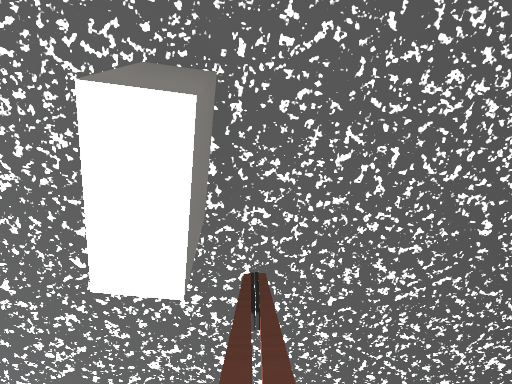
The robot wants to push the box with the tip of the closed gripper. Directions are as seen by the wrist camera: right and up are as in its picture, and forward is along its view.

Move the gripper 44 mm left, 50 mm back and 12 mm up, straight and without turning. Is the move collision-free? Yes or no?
No

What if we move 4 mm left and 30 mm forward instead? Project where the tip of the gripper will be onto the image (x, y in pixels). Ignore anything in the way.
(245, 264)

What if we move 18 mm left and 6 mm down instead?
(208, 296)
